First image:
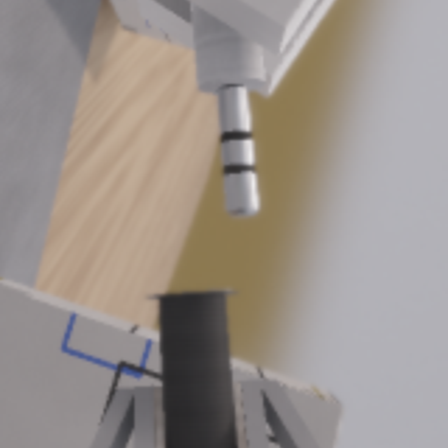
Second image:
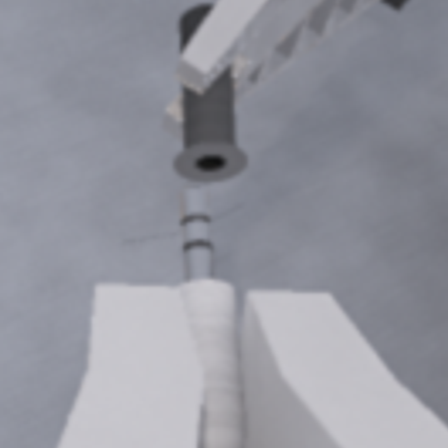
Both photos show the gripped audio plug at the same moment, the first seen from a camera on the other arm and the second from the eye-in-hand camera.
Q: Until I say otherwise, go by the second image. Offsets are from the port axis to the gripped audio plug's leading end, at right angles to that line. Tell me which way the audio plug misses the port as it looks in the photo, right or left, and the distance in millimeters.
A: Left, 2.3 millimeters
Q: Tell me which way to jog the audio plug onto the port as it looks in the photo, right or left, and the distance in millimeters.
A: Right, 2.3 millimeters
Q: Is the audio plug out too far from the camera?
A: No
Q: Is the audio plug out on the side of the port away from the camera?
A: No
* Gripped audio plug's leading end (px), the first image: [243, 215]
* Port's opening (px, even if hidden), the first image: [191, 295]
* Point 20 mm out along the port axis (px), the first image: [179, 98]
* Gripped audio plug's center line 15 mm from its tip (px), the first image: [230, 77]
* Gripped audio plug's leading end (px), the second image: [193, 190]
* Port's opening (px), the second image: [210, 163]
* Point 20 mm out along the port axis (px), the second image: [217, 303]
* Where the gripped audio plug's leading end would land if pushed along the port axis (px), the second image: [191, 135]
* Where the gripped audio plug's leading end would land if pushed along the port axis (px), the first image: [249, 294]
